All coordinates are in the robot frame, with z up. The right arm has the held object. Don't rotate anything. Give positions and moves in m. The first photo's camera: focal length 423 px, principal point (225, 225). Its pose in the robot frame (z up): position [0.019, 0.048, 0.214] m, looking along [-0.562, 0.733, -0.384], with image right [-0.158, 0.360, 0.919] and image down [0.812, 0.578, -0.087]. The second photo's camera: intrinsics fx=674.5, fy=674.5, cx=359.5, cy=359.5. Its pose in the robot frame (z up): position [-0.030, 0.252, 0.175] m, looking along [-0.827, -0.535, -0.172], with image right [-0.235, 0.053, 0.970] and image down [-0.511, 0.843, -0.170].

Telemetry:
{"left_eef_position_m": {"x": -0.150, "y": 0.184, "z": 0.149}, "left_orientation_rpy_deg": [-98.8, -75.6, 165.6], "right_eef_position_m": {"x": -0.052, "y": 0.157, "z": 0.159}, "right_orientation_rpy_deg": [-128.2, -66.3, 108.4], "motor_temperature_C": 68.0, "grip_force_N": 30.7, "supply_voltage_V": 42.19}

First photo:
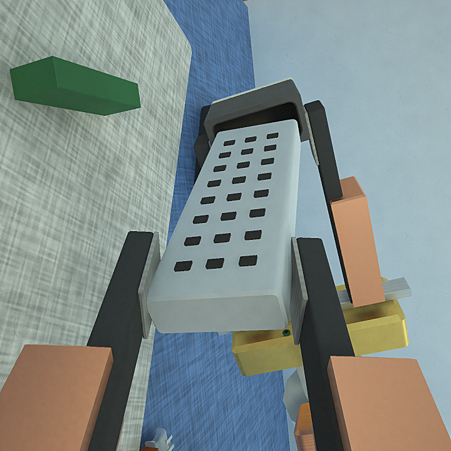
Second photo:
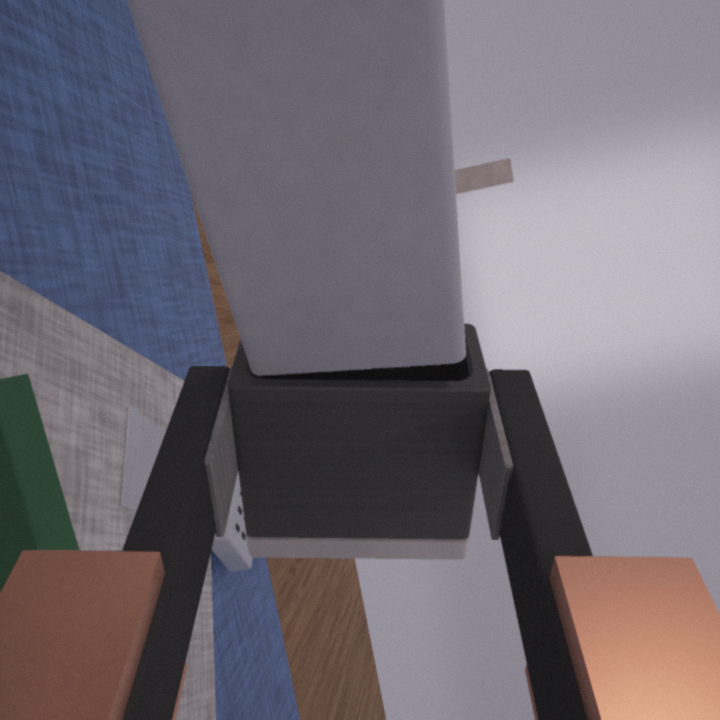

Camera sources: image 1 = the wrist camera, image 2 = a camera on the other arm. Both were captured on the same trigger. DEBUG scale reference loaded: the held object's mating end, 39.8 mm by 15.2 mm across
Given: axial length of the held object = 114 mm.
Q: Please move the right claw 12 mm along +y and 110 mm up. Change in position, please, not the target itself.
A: {"x": 0.000, "y": 0.012, "z": 0.110}
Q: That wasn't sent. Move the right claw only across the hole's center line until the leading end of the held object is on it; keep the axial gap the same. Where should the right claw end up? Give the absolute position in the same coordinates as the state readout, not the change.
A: {"x": -0.053, "y": 0.154, "z": 0.159}
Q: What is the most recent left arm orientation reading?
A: [-98.8, -75.6, 165.6]
